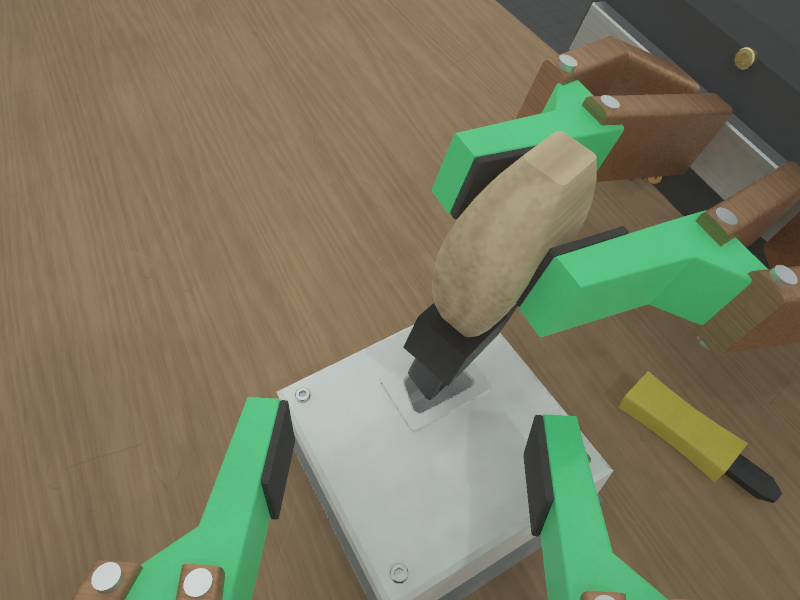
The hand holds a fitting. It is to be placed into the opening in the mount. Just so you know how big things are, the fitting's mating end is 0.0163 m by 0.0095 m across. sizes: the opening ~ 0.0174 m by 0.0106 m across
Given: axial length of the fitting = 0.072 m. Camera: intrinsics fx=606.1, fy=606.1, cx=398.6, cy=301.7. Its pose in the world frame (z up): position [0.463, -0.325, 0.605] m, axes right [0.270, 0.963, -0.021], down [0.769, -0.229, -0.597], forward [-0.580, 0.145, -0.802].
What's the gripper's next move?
Swing the fitting's tail end 15.7° to the left and 2.2° nearer to the camera, pivoting on its tip. Turn it 20.0° clockwise, as seen from its tail end. Move the fitting 0.6 mm to the right and 1.6 mm nearer to the camera. Then guide it straight in.

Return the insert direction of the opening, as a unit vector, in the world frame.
[0.00, 0.00, -1.00]

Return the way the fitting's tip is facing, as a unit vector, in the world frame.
[-0.06, -0.27, -0.96]

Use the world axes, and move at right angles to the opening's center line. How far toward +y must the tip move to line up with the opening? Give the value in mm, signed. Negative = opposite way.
0.0
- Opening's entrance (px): (435, 382)
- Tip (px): (434, 371)
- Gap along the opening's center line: 2.9 mm
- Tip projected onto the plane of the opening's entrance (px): (433, 377)
